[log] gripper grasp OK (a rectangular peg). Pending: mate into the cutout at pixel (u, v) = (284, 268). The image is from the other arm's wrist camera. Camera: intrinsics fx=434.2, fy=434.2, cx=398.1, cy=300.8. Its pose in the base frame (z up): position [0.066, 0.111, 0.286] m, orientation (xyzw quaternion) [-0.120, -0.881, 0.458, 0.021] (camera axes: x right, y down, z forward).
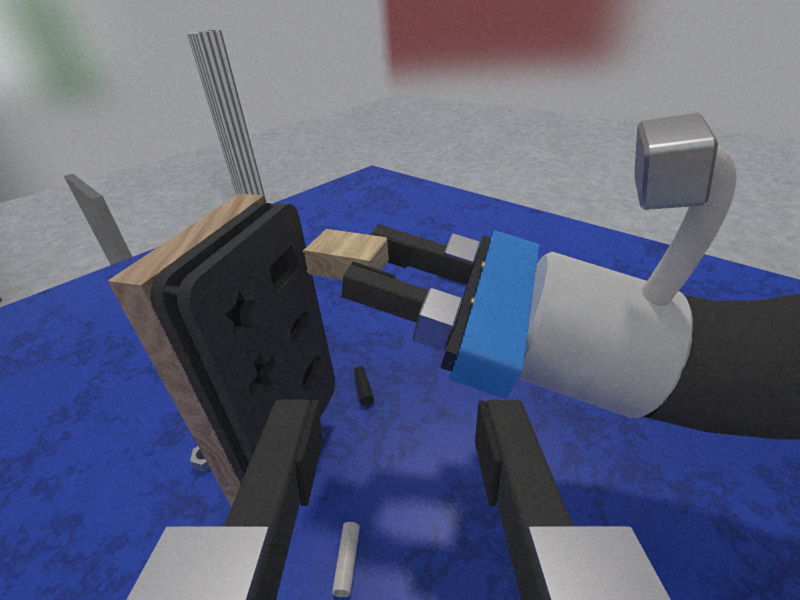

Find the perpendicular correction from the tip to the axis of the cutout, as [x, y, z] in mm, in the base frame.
[9.7, 16.7, -2.6]
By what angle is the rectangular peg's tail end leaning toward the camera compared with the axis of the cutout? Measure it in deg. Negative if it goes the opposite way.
2.3
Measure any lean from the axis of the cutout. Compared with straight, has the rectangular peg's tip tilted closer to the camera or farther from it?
Farther from the camera.
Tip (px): (316, 250)
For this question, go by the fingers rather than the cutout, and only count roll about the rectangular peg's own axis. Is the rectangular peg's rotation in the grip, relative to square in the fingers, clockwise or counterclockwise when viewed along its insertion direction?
Clockwise
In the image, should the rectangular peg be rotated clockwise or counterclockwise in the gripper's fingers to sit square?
counterclockwise
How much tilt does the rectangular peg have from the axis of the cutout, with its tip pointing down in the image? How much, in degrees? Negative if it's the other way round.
-3.5
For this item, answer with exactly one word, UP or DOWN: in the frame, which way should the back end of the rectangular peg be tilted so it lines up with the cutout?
UP
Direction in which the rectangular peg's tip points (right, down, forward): [-0.93, -0.17, 0.31]
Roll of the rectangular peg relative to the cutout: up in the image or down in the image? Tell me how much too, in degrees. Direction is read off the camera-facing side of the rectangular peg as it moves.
Down, 0.7°
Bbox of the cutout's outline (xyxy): [269, 244, 298, 293]
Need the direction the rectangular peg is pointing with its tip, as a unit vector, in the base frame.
[0.83, -0.56, 0.03]
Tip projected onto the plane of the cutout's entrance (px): (298, 249)
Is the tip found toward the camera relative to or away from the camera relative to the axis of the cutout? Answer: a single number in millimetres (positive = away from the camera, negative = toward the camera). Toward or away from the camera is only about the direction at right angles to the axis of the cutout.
14.9
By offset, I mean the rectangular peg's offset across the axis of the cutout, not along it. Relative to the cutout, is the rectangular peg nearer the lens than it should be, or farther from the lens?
Farther
